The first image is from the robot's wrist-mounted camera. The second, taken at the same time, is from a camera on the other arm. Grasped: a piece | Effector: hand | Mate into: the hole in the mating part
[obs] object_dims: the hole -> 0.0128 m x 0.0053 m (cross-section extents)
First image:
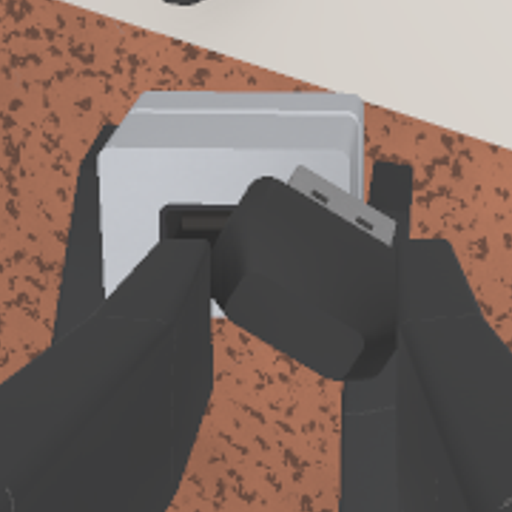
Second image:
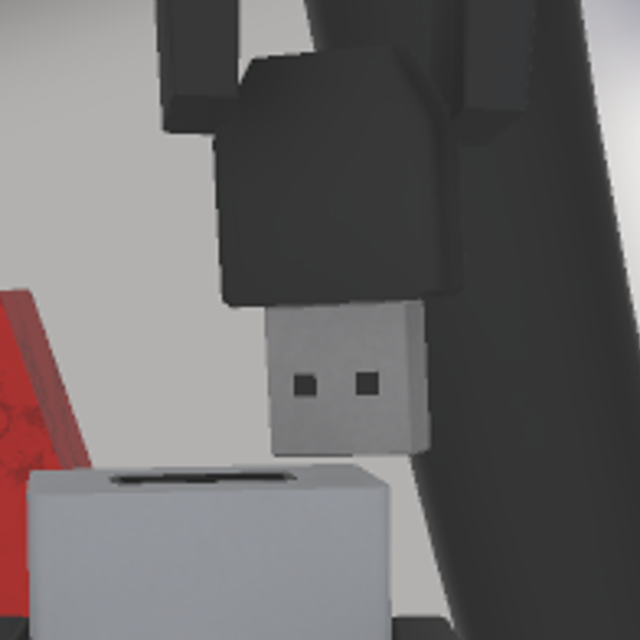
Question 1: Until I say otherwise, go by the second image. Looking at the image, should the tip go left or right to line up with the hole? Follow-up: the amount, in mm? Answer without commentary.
Left, 12 mm
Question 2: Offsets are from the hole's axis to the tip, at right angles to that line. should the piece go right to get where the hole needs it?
no
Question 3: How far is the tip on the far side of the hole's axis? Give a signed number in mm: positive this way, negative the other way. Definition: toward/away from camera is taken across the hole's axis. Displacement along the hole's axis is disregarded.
5
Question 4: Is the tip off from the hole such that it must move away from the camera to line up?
No
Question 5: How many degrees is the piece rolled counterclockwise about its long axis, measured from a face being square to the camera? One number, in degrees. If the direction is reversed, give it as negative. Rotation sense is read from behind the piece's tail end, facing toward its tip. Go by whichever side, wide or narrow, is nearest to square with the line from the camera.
-23.1
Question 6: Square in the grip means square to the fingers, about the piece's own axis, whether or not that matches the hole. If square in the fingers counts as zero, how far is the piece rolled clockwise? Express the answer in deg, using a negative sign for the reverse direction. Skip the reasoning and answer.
31.3
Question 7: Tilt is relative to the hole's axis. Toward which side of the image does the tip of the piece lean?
Right
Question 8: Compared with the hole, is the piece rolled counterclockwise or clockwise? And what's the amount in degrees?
Clockwise, 31.3°
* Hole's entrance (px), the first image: (225, 234)
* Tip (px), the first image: (337, 209)
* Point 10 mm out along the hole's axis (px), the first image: (211, 268)
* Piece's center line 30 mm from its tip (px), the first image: (296, 321)
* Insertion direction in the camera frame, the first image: [0.04, -0.27, 0.96]
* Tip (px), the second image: (350, 453)
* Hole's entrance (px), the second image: (202, 478)
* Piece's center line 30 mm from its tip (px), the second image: (331, 70)
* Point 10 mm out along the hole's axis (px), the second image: (200, 348)
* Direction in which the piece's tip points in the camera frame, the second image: [0.05, 0.99, 0.11]
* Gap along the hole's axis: 1 mm
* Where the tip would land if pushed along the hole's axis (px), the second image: (350, 470)
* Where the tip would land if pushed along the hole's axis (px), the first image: (338, 205)
